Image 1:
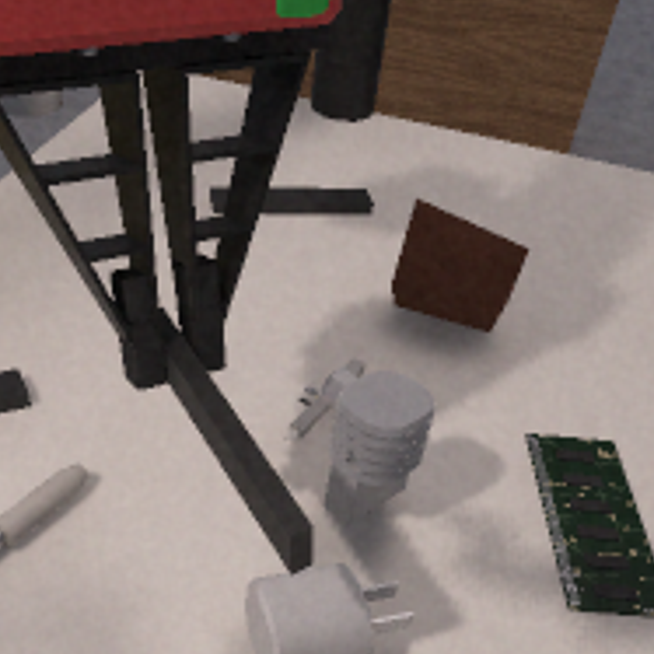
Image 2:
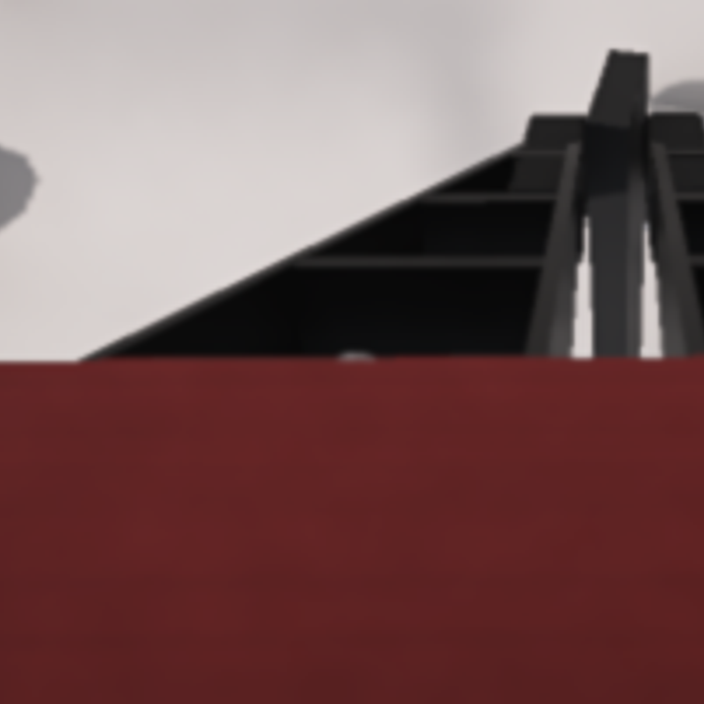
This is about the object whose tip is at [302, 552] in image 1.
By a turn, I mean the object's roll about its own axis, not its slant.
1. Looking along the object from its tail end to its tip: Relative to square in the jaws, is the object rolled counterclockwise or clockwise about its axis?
clockwise
